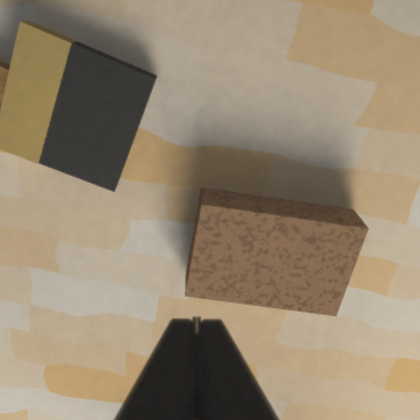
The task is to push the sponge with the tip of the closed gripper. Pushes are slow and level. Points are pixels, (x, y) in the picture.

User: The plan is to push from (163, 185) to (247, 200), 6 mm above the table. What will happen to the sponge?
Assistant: It slides, and turns clockwise by about 20° (seen from above).
